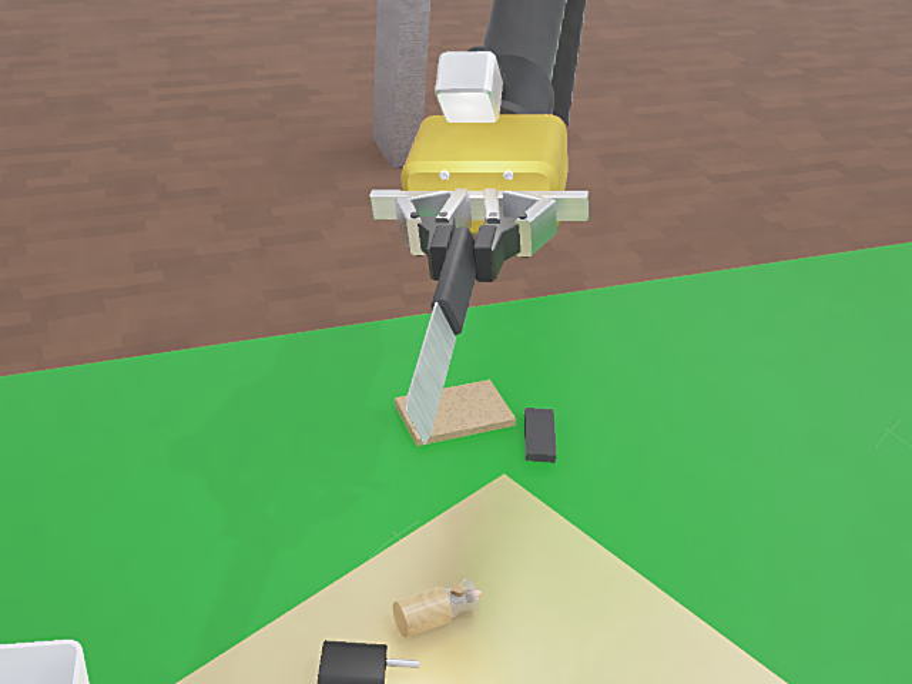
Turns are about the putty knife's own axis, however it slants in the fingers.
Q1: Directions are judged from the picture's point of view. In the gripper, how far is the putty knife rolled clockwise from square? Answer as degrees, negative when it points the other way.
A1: -18

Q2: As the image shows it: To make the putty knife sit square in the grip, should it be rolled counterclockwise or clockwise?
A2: Clockwise

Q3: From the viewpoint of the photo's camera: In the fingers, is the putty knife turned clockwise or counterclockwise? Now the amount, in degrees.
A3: 18° counterclockwise

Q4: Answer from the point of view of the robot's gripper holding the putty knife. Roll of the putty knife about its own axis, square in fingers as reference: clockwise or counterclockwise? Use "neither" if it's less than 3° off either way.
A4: Clockwise
